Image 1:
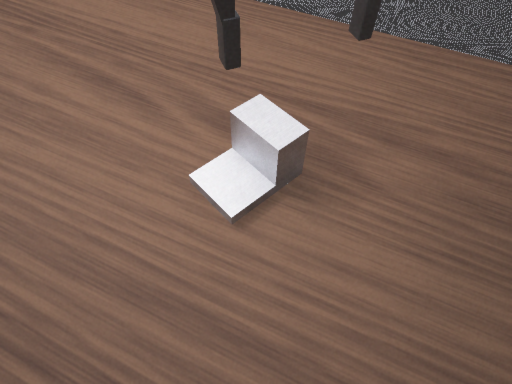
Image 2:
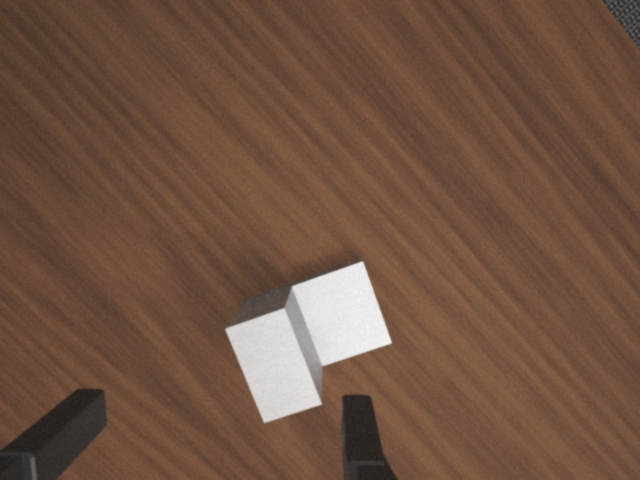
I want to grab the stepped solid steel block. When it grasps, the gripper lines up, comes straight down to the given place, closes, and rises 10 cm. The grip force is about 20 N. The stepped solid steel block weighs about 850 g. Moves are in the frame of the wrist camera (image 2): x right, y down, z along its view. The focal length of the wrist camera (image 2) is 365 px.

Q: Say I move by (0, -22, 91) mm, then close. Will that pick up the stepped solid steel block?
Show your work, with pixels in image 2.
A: Open fingertips: (203, 290) and (331, 293)
Their height above the table: 30 mm
Way in: clear.
The fingers overlap it by 20 mm from their tips.
They meet a corner or a slope.
That's too steep for friction to hold.
Answer: No.
